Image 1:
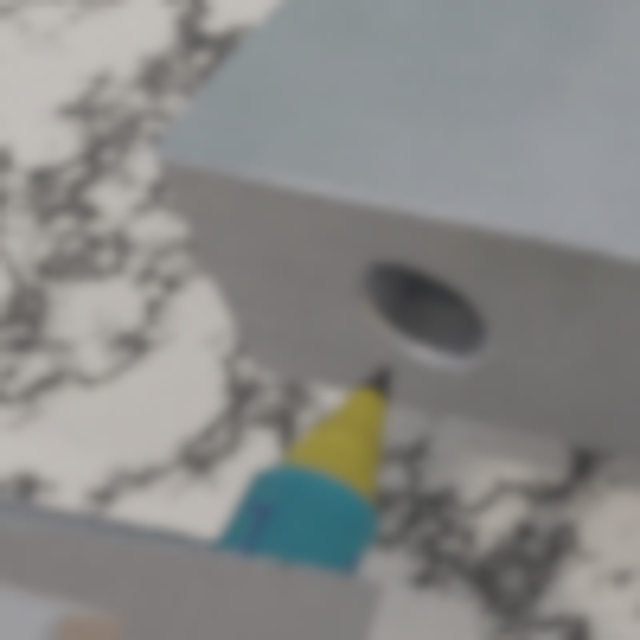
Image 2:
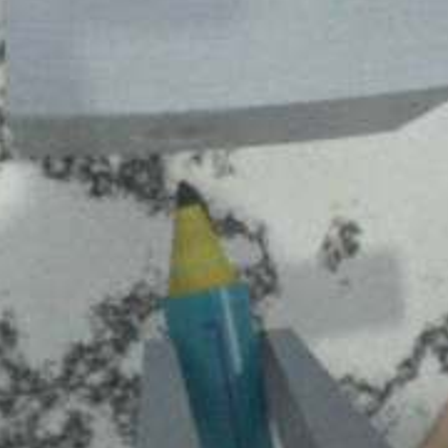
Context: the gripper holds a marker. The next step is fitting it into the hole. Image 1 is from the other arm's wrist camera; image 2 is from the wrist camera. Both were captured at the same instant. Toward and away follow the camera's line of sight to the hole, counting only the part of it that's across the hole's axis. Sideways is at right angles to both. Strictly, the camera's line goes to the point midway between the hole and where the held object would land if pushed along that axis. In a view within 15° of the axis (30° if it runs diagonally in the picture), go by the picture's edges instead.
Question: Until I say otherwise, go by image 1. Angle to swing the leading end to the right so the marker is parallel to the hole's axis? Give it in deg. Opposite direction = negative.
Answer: +6

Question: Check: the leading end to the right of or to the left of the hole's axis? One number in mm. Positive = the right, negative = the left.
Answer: 0

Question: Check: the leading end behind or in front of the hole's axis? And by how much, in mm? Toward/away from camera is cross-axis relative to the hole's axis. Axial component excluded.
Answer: 0 mm

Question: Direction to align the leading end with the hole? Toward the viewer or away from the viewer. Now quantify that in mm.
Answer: 0 mm
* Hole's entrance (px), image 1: [423, 315]
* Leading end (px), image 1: [386, 369]
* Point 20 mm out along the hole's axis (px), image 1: [321, 458]
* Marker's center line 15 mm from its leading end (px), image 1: [326, 482]
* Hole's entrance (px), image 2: [180, 135]
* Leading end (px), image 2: [182, 180]
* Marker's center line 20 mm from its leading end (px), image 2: [204, 301]
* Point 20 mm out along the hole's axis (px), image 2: [186, 257]
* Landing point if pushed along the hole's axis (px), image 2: [179, 135]
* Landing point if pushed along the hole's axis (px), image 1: [423, 317]
